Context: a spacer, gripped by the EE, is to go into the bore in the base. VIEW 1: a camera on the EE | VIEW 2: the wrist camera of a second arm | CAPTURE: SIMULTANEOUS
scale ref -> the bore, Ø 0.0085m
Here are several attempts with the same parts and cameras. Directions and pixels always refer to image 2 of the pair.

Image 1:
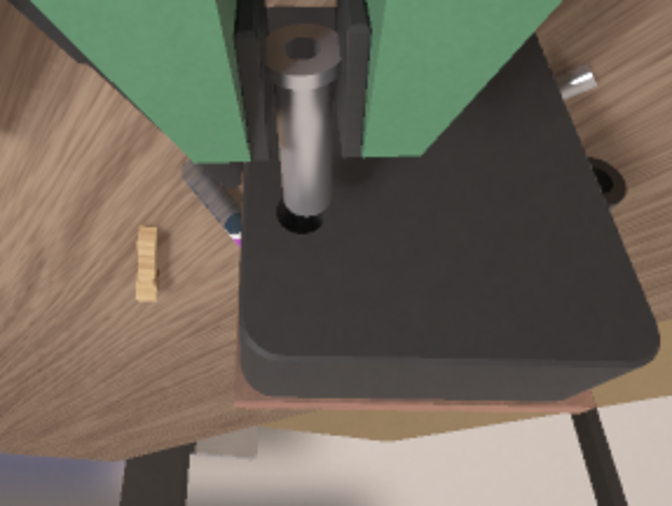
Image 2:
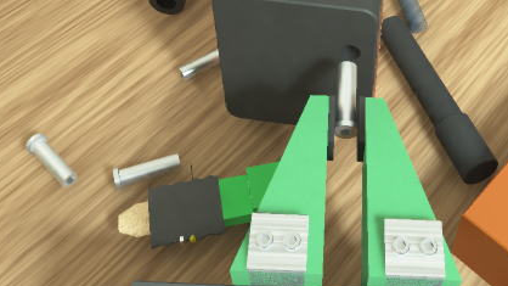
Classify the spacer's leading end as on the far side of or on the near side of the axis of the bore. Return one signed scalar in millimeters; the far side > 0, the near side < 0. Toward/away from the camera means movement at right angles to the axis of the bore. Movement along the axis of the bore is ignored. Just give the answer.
-2.9
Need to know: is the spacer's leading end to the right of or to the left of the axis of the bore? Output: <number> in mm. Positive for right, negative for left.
-0.3
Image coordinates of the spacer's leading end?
[347, 66]

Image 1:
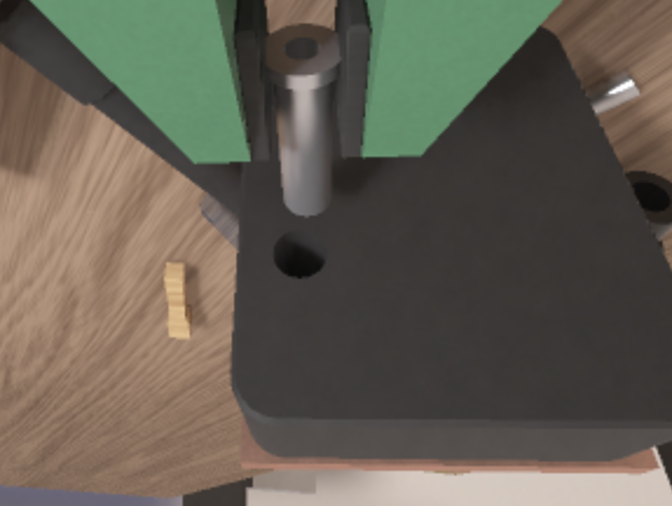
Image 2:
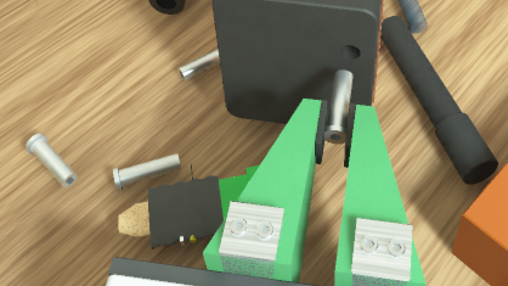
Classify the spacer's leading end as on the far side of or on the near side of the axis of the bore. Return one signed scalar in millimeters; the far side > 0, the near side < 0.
6.0
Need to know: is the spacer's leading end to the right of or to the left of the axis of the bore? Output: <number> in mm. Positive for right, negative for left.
-1.0
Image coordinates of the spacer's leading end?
[344, 75]

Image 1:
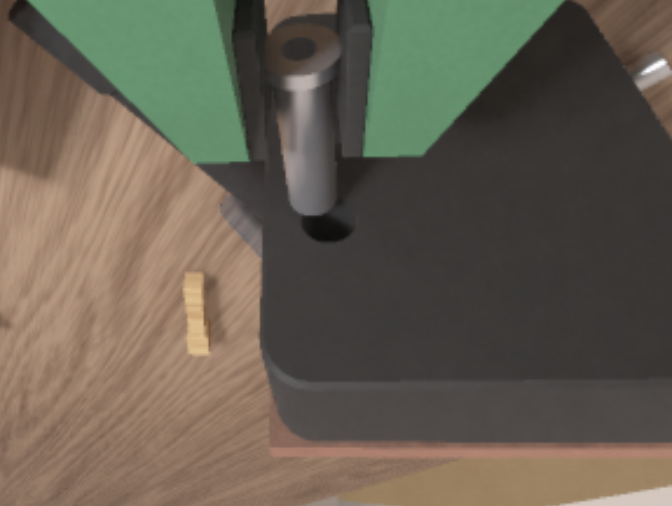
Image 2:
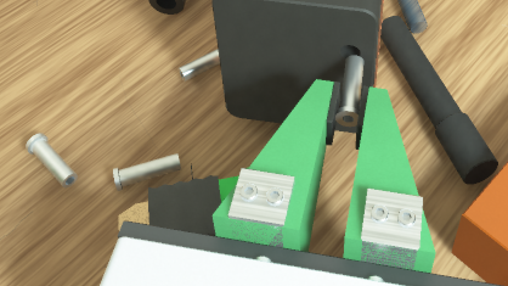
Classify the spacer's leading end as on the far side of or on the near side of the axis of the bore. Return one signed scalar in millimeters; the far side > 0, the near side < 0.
3.2
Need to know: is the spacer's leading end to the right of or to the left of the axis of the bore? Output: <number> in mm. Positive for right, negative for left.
2.4
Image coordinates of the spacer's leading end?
[354, 61]

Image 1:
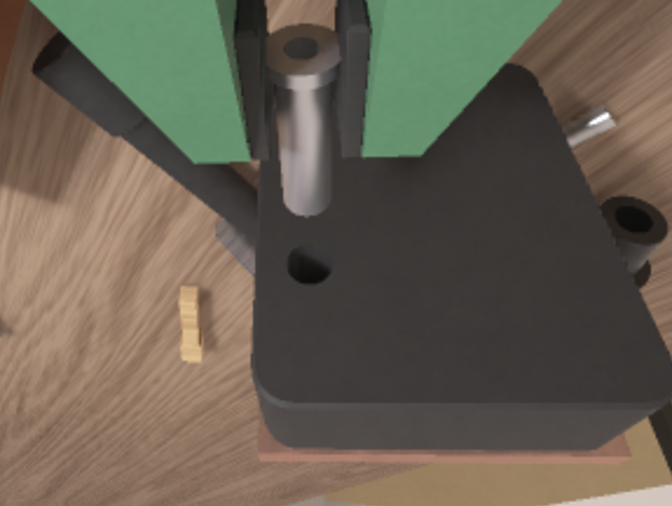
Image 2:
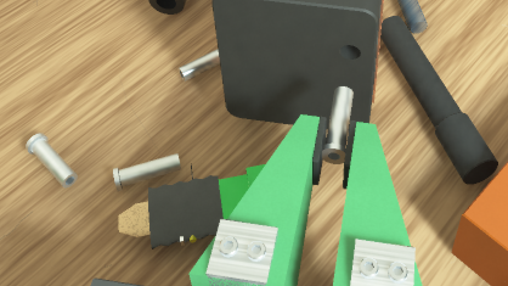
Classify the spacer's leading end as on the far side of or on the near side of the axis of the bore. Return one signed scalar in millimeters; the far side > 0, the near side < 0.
0.0
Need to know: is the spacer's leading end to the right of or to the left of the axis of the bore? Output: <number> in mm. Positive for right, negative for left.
0.0
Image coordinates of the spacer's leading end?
[343, 92]

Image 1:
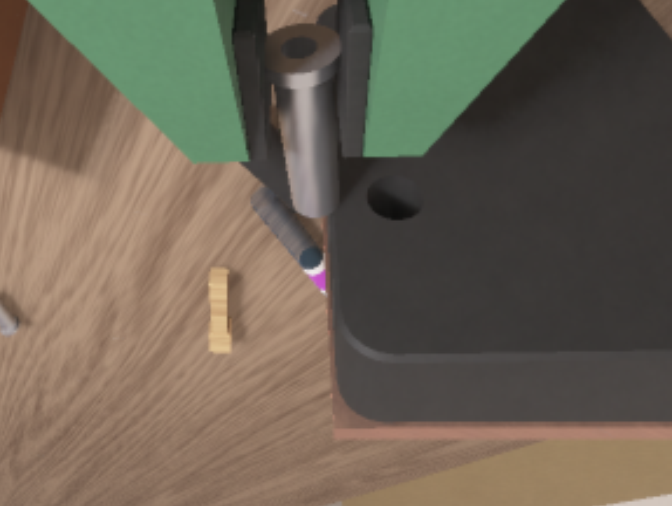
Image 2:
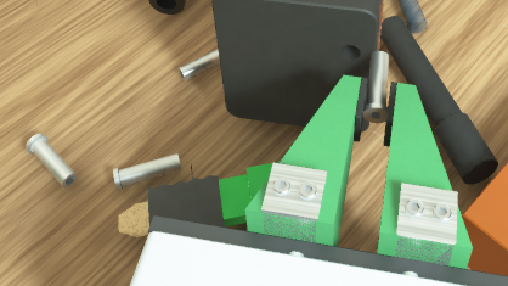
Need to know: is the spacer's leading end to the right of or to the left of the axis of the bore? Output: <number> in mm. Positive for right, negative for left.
11.9
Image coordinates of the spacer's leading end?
[379, 56]

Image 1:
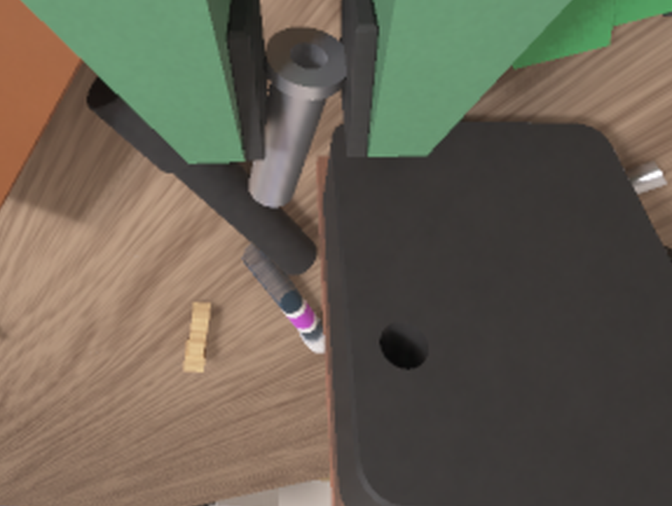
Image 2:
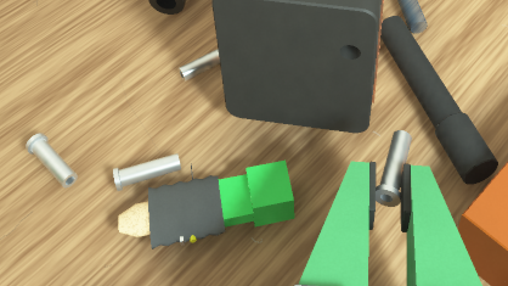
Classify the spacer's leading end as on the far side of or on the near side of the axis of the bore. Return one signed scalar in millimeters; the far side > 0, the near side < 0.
14.6
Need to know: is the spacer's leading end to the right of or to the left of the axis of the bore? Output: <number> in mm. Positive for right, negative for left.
23.9
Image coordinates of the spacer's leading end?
[402, 136]
